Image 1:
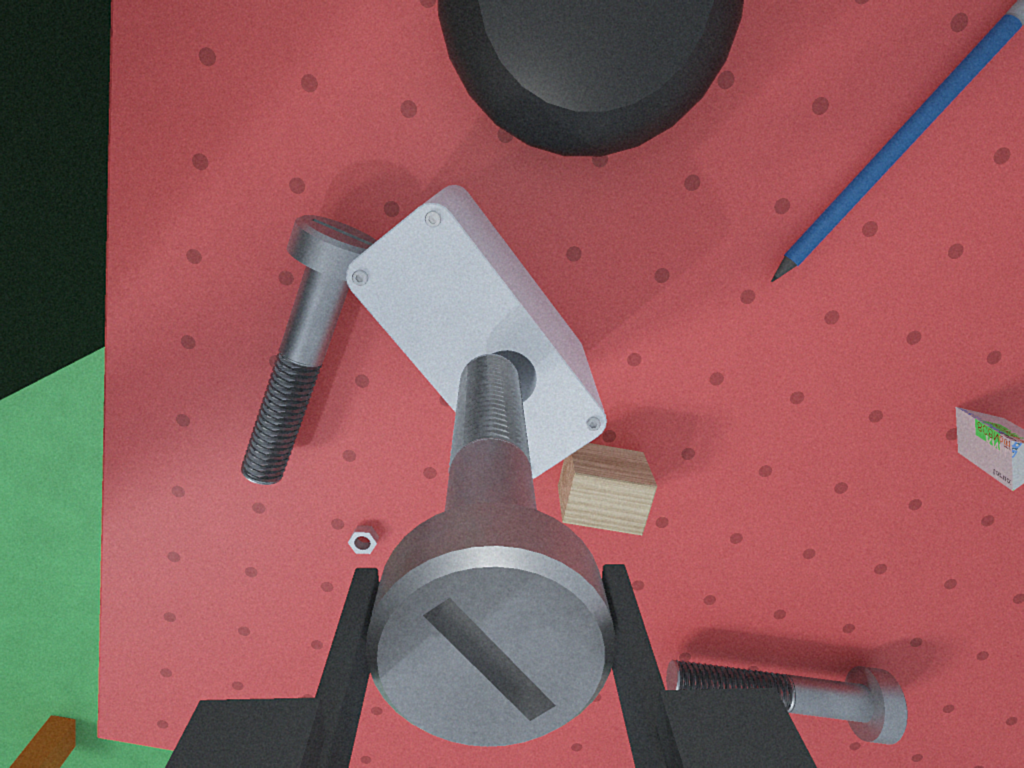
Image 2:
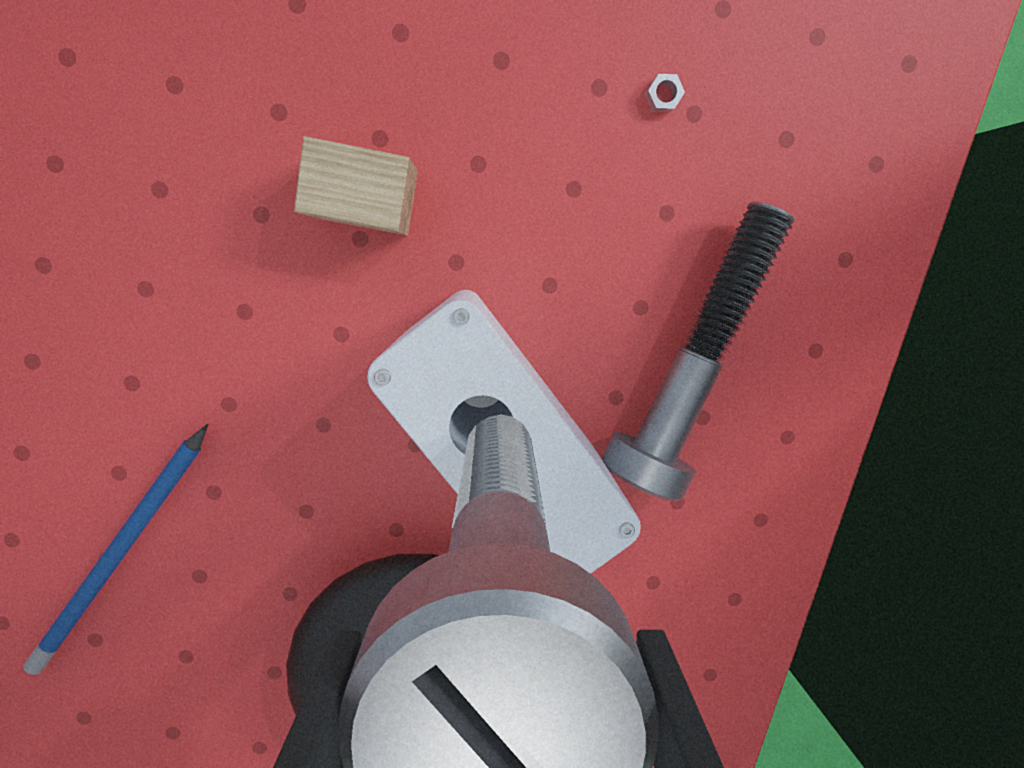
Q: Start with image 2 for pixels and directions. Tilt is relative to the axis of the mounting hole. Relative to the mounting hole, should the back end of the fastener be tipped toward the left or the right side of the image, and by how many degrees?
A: Toward the right side, 2 degrees
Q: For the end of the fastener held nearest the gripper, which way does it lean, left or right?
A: left
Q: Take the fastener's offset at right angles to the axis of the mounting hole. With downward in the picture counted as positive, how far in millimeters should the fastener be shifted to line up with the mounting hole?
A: -3.1 mm
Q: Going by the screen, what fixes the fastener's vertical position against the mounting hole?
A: Bring it higher
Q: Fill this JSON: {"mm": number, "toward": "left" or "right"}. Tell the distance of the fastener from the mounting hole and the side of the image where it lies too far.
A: {"mm": 5.3, "toward": "right"}
